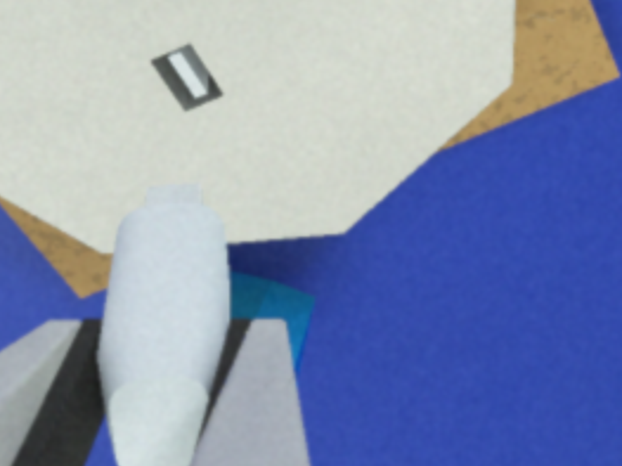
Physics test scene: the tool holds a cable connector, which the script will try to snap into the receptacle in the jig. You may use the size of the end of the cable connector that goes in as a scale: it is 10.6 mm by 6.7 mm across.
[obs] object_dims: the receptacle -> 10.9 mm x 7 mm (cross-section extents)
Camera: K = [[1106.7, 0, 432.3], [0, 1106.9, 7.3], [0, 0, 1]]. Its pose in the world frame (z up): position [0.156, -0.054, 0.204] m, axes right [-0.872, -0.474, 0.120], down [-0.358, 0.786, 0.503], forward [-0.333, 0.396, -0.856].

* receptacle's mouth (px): (187, 78)
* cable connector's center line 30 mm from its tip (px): (165, 386)
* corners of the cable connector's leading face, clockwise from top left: (146, 185), (201, 181), (206, 249), (154, 253)
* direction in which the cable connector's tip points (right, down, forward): [-0.16, -0.42, 0.89]
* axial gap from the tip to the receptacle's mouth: 33 mm
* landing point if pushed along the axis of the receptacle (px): (194, 75)
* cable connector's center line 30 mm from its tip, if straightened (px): (155, 407)
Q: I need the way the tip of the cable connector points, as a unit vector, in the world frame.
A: [-0.01, 0.11, -0.99]
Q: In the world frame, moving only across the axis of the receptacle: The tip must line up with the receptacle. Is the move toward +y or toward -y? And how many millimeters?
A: +y, 1 mm
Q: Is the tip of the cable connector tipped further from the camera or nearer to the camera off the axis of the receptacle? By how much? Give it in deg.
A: further, 6 deg
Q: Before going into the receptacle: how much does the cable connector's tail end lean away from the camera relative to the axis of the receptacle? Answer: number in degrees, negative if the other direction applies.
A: -6
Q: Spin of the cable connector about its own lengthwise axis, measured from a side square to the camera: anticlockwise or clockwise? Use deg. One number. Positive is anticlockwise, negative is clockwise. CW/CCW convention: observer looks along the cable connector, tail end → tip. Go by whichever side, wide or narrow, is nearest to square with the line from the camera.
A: 8
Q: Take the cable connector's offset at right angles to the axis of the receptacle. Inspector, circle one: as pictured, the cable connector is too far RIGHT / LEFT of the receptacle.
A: Right
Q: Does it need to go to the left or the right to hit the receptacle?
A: left
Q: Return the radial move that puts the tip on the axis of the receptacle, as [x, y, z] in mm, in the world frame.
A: [0.7, 1.0, 0.0]
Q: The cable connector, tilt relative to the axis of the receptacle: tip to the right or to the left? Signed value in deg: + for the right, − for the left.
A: -1
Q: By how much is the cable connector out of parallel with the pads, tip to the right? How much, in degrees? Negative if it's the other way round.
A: -8
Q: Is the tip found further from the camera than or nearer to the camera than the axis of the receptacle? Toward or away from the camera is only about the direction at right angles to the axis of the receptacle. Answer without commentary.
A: nearer
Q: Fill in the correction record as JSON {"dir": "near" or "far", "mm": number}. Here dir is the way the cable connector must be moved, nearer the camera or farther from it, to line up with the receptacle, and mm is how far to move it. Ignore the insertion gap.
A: {"dir": "far", "mm": 1}
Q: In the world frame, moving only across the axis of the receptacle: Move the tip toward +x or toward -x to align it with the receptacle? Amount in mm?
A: +x, 1 mm
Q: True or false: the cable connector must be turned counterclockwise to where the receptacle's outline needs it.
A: True
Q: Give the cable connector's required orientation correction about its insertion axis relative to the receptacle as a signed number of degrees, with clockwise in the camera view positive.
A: -25°
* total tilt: 6 deg
